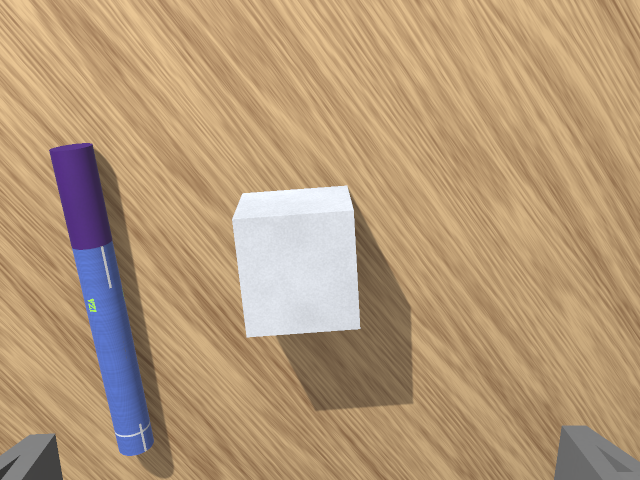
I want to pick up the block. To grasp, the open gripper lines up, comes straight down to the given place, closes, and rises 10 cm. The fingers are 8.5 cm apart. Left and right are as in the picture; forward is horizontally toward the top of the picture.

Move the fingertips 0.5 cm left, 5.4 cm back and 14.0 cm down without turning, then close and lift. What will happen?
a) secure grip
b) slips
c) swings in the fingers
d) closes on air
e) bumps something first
d
